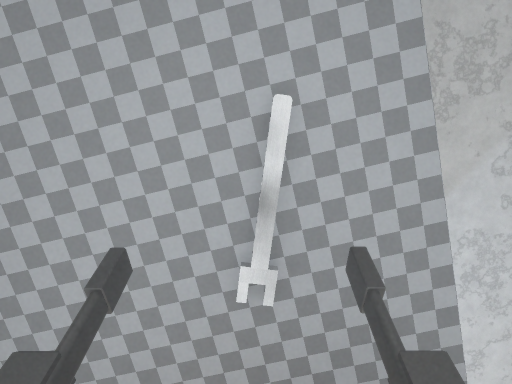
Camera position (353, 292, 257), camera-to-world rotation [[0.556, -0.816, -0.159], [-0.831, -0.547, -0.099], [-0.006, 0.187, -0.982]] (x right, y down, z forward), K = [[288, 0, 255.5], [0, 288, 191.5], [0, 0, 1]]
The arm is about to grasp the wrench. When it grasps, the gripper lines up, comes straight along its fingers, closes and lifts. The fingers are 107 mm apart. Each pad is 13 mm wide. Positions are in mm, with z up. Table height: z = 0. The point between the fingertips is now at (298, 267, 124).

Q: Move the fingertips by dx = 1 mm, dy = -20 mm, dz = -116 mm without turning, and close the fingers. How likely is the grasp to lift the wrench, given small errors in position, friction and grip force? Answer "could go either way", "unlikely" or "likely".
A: likely

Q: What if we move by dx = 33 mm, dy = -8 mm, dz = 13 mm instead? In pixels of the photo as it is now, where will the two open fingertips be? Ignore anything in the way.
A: (170, 223) and (417, 222)

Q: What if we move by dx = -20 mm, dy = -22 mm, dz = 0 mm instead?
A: (148, 312) and (357, 311)

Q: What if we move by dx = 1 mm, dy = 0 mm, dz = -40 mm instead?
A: (158, 231) and (328, 230)

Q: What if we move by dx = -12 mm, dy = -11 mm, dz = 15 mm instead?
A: (123, 308) and (360, 307)
